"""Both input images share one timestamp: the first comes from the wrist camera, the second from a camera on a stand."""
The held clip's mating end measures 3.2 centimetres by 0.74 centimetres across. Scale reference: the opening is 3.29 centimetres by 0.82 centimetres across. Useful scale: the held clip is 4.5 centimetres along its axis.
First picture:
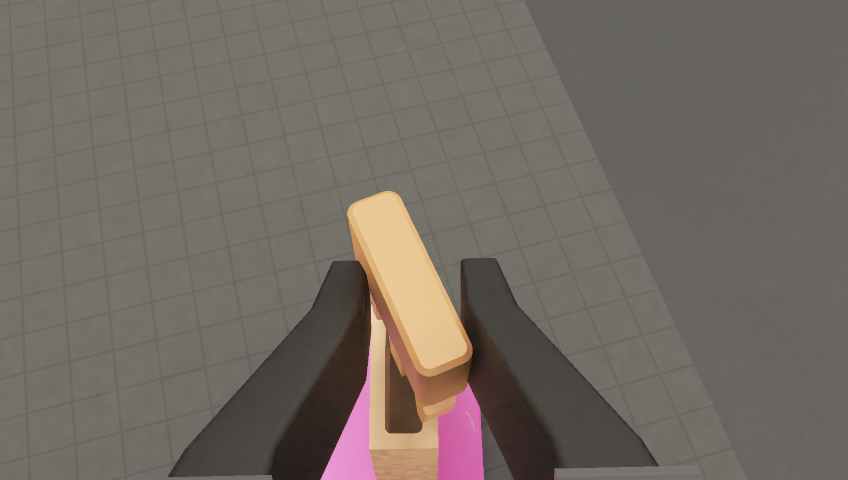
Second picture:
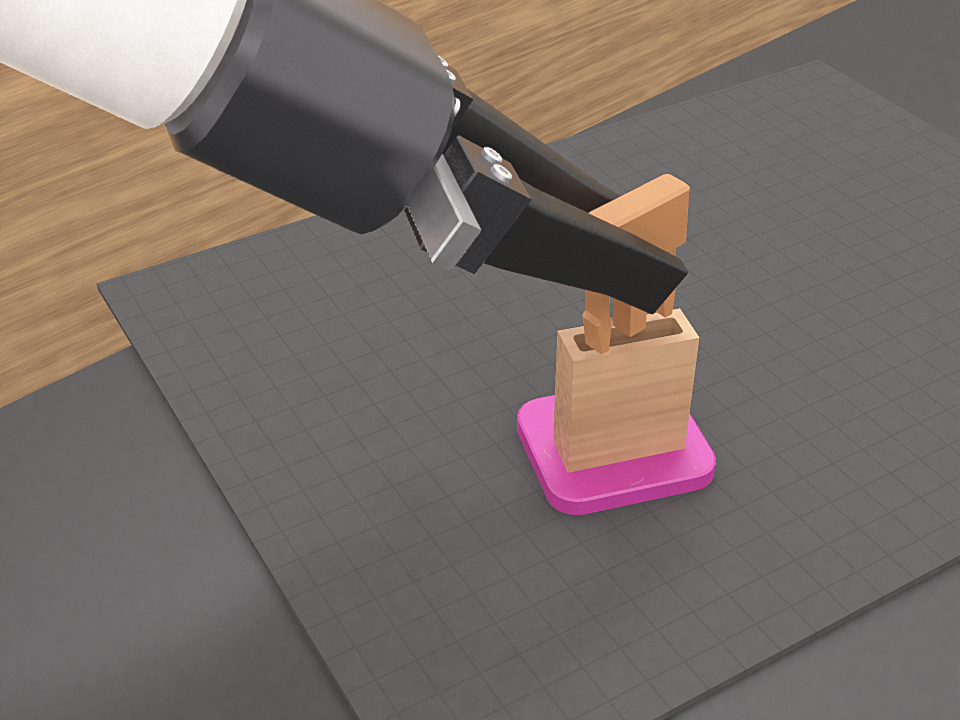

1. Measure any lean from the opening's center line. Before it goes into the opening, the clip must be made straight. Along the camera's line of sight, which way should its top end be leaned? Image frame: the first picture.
Away from the camera
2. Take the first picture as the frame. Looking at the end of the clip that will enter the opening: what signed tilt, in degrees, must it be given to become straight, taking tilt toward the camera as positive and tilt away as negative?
3°
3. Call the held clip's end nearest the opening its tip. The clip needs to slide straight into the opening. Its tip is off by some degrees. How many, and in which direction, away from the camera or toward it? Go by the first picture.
3 degrees, away from the camera.
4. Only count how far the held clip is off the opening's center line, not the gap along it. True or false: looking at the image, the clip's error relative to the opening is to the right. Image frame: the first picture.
True
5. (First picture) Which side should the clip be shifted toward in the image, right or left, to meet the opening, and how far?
Left, 1.9 mm
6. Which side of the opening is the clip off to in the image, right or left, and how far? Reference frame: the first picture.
Right, 1.9 mm
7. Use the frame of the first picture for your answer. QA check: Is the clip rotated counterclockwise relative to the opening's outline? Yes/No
Yes
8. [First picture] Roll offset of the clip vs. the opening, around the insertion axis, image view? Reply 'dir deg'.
ccw 22
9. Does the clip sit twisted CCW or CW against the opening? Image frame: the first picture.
It sits twisted 22° CCW.
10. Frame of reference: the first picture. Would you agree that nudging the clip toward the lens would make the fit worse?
Yes
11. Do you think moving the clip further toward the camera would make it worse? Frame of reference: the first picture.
Yes
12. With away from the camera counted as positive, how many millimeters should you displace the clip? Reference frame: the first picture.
0.8 mm
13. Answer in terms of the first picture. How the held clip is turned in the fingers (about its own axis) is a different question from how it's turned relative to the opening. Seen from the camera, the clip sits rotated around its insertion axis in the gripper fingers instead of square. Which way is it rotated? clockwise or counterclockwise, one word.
counterclockwise
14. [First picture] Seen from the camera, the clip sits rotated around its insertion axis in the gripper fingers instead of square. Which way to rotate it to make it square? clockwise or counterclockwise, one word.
clockwise
